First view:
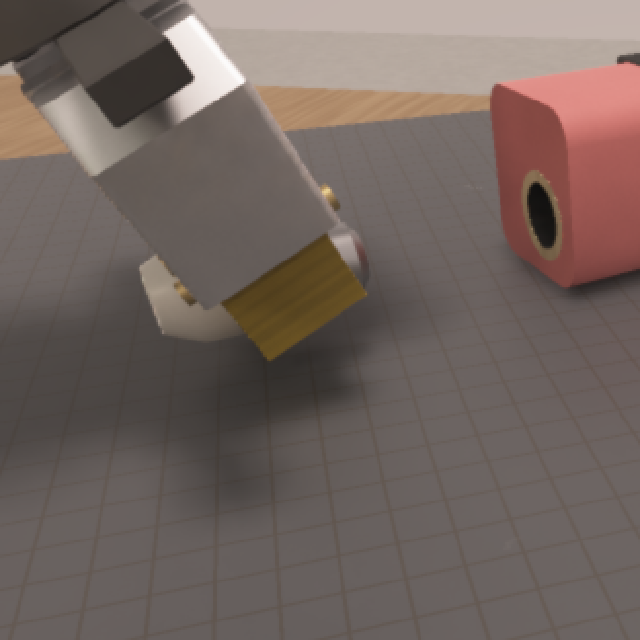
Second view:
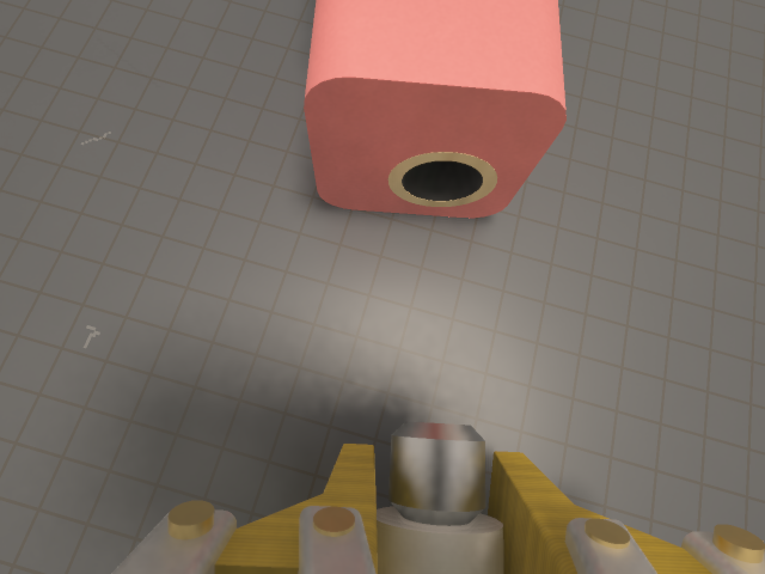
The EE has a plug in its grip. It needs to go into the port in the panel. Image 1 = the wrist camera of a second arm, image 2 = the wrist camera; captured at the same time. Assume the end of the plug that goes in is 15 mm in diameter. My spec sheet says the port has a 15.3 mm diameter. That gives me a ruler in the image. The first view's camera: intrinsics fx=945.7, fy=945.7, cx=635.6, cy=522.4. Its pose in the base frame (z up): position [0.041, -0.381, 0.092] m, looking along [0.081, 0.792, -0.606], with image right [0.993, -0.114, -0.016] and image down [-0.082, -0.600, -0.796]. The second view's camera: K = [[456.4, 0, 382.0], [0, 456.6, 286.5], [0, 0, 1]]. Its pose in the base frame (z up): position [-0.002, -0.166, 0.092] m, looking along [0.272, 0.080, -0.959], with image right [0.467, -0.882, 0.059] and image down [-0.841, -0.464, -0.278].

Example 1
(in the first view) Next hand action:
It's lined up and straight, so guide it straight in.
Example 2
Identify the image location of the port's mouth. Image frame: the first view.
(541, 215)
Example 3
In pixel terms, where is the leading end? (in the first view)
(360, 255)
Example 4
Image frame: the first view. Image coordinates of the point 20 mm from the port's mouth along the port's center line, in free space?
(462, 233)
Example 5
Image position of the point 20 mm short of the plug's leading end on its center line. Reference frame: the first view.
(266, 276)
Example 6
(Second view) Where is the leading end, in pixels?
(438, 423)
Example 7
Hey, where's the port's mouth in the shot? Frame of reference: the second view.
(441, 182)
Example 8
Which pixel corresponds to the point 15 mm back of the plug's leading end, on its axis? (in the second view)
(435, 525)
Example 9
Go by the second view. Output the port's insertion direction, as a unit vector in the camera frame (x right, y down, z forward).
[0.05, -0.96, 0.28]
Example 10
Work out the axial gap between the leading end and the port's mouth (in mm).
43.7
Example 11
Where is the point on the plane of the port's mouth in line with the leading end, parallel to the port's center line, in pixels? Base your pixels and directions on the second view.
(441, 182)
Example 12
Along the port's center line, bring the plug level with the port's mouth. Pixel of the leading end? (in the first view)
(541, 216)
